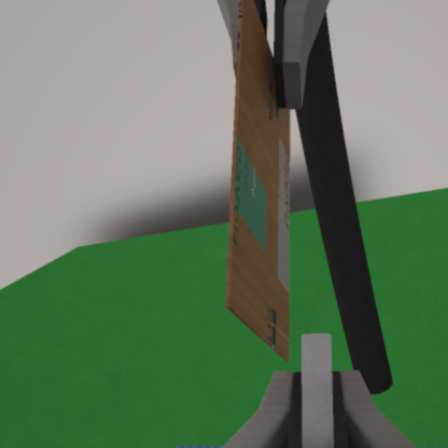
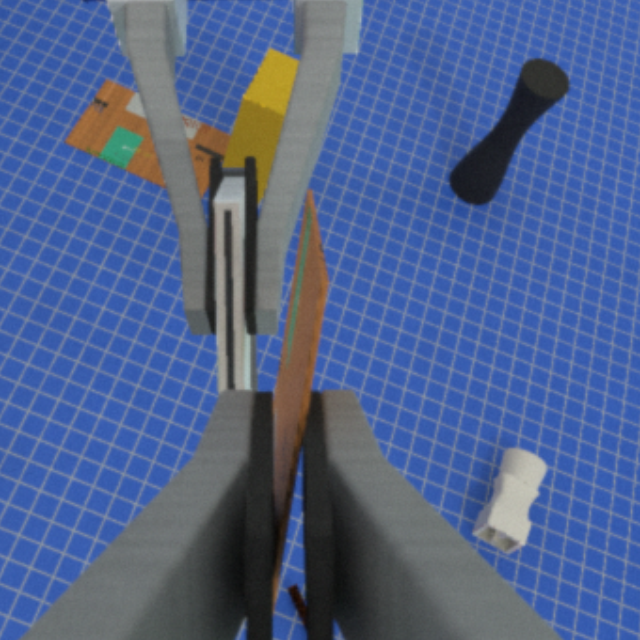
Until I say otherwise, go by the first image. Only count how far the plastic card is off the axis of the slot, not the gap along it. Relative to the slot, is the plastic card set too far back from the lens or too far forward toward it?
Too far forward toward the lens, 5.1 mm.
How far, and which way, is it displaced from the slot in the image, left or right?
12.8 mm left
